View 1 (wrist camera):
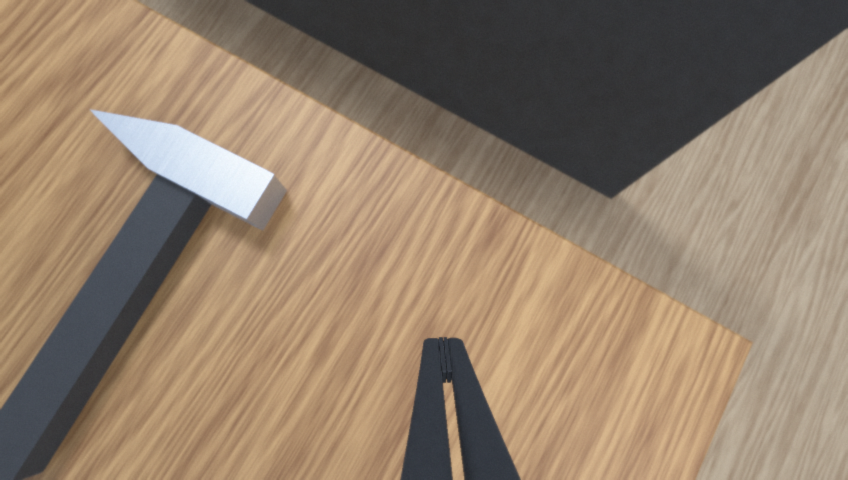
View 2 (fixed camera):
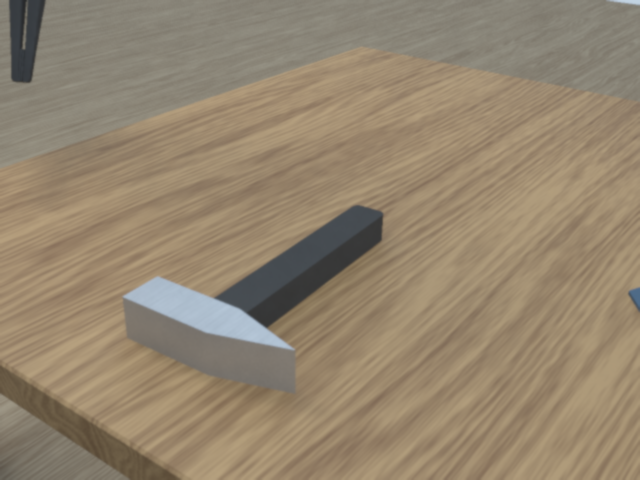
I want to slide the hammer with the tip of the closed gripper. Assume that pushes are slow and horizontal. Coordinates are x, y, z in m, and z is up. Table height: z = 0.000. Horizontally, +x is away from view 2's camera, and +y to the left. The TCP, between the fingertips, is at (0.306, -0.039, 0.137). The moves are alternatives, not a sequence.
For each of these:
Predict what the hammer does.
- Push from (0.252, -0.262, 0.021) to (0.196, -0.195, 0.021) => It slides, and turns counterclockwise by about 20° (seen from above).
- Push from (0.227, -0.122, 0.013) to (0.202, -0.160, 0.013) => It slides along with almost no turn.
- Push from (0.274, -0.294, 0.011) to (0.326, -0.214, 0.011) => It slides, and turns counterclockwise by about 30° (seen from above).
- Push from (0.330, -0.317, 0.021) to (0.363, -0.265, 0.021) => It slides, and turns counterclockwise by about 15° (seen from above).
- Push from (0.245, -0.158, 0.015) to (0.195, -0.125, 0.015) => It slides, and turns counterclockwise by about 25° (seen from above).
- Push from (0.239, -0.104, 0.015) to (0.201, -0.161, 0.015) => It slides along with almost no turn.
